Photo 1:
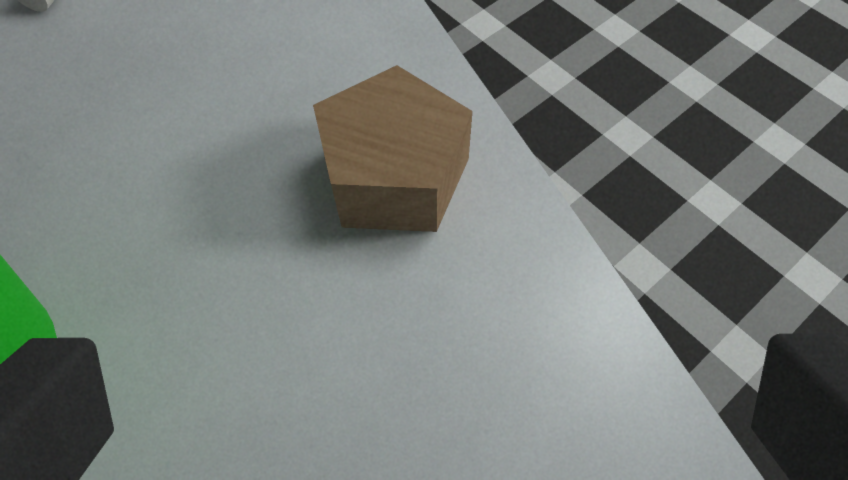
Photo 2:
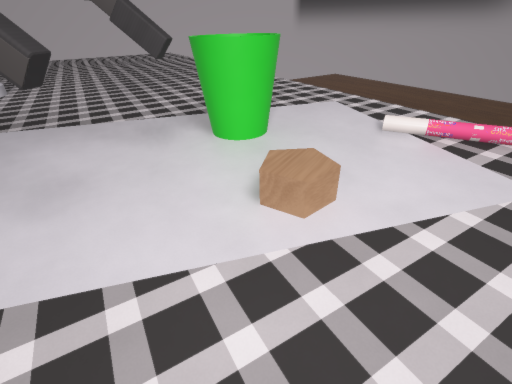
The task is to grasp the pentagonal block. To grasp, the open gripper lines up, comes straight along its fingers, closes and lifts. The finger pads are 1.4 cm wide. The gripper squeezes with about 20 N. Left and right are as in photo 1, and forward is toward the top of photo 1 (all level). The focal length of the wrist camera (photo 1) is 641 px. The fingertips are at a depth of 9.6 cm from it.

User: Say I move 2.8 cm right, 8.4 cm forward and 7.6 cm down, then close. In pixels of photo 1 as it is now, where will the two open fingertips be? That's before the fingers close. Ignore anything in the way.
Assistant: (364, 194) and (672, 191)

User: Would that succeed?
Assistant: No

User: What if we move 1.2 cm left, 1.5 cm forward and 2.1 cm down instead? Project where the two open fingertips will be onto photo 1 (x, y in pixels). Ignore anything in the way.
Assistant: (112, 340) and (622, 337)

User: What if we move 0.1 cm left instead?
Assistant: (103, 386) and (754, 383)

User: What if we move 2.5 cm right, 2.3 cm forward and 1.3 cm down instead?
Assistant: (301, 283) and (831, 279)
